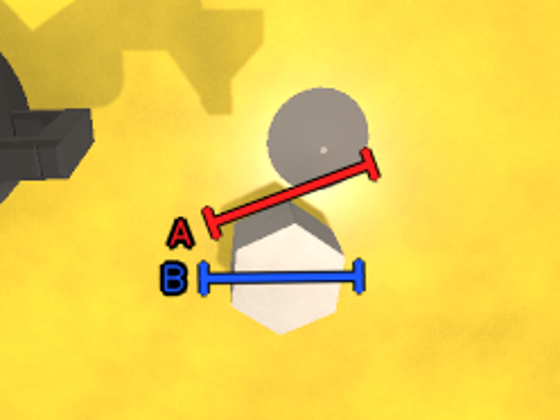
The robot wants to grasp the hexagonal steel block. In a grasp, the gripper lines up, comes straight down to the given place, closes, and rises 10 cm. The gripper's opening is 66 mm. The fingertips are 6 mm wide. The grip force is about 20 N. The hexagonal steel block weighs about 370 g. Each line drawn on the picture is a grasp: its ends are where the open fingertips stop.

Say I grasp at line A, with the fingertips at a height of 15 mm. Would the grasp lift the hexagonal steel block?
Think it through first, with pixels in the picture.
Open fingertips: (211, 223) and (370, 164)
Way in: clear.
Between the pads: nothing. They close 4 mm to the side of it.
Answer: No
